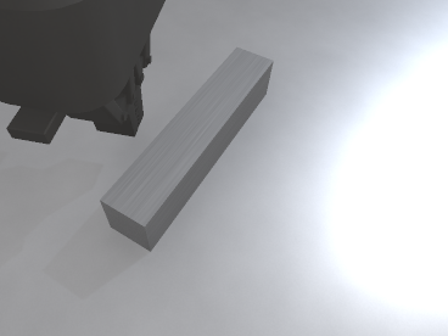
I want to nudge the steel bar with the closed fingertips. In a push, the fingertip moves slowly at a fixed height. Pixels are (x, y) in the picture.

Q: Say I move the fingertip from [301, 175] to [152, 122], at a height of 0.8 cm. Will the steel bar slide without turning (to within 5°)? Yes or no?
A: No
